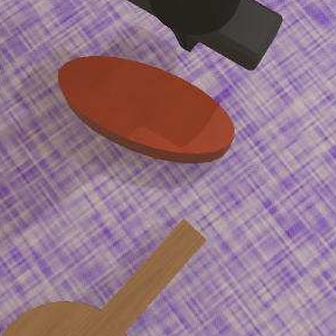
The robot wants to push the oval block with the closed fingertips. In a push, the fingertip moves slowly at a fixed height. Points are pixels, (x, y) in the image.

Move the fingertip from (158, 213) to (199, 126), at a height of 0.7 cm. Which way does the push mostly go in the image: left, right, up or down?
up

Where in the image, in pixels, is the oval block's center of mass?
(145, 110)

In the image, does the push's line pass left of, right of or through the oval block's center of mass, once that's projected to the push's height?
Right of it

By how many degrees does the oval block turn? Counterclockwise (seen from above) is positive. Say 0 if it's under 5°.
30
